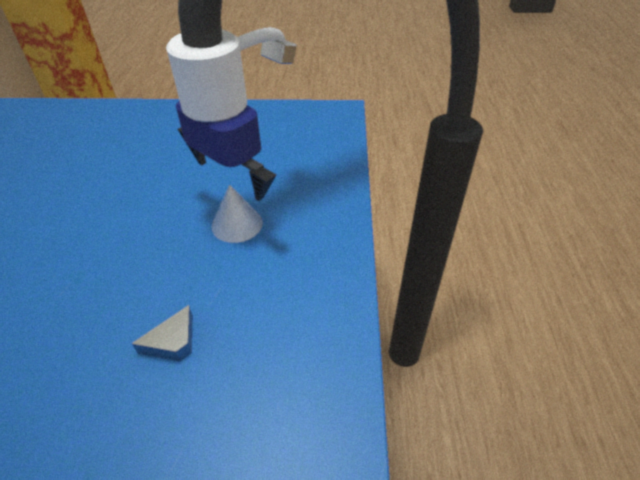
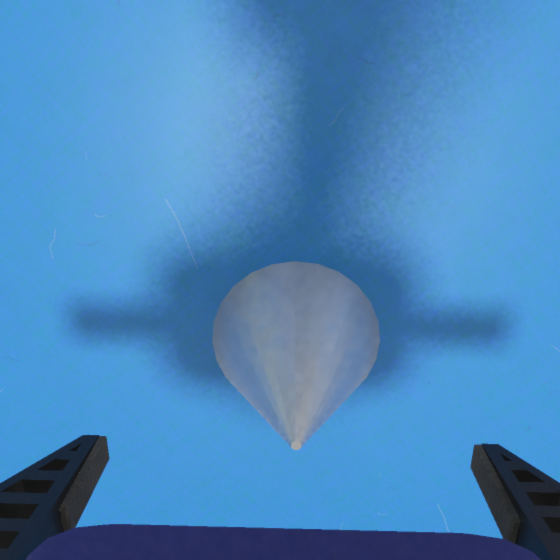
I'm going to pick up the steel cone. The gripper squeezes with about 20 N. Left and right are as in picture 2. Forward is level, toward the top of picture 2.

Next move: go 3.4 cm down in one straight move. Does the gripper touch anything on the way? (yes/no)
no
